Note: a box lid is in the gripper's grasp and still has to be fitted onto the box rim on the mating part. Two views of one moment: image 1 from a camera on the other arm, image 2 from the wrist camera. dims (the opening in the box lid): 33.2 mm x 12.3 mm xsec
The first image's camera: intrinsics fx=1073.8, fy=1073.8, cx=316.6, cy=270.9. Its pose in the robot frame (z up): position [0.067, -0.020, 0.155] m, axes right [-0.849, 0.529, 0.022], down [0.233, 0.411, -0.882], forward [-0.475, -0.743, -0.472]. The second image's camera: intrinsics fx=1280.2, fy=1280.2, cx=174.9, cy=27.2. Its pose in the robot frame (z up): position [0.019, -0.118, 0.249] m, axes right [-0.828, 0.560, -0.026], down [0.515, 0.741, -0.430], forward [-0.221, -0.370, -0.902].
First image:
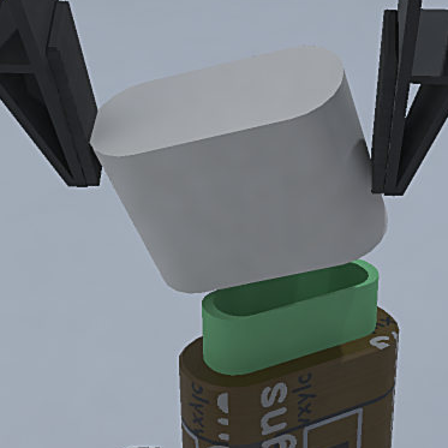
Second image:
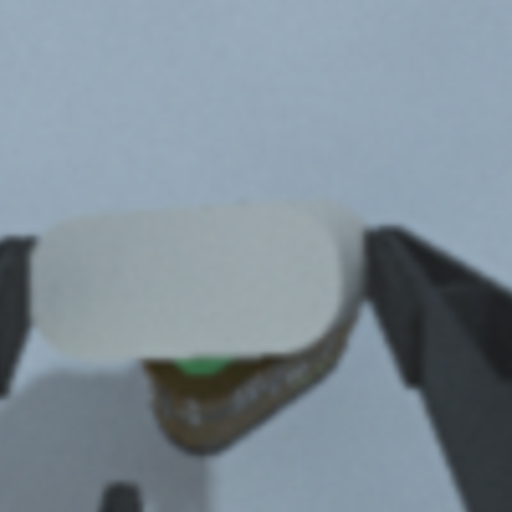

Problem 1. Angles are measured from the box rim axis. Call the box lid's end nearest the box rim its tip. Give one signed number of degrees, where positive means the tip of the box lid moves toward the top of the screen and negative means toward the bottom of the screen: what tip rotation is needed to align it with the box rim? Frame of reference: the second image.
-18
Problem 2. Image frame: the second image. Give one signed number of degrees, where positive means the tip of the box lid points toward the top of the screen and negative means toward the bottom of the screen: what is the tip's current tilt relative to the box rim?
18
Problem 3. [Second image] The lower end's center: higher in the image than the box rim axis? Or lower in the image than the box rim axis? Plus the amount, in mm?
0.2 mm lower
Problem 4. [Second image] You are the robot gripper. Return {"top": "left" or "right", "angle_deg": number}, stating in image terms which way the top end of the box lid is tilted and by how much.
{"top": "left", "angle_deg": 16}
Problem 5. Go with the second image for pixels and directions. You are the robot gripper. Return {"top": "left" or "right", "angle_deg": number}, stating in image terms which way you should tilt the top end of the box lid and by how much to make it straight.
{"top": "right", "angle_deg": 16}
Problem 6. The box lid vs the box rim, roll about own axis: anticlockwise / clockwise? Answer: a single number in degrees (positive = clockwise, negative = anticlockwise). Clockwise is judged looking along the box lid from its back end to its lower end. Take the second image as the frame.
33
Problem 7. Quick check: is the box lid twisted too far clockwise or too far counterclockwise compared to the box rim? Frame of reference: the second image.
clockwise
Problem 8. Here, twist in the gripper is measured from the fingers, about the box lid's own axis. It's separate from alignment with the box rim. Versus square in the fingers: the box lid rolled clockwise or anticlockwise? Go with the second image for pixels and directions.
Anticlockwise
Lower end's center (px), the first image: (272, 242)
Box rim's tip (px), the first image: (292, 287)
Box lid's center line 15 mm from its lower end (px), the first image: (244, 173)
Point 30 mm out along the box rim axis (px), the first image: (295, 112)
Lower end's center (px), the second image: (240, 265)
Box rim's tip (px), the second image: (261, 279)
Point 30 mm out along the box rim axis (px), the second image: (270, 216)
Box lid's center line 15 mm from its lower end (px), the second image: (210, 273)
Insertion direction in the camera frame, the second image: [0.03, 0.43, 0.90]
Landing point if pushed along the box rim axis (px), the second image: (239, 280)
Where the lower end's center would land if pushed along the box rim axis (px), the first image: (272, 287)
